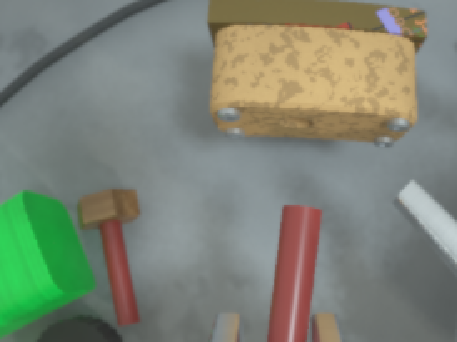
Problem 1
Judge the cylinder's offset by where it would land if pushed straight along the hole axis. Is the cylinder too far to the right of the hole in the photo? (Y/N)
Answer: Y
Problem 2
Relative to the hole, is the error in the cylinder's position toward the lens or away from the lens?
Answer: Toward the lens
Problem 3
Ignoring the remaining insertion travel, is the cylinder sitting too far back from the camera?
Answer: No.
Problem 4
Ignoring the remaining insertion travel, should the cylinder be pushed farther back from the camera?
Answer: Yes.
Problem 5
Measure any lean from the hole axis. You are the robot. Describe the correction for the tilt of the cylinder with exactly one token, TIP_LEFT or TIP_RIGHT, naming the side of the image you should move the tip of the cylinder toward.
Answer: TIP_LEFT
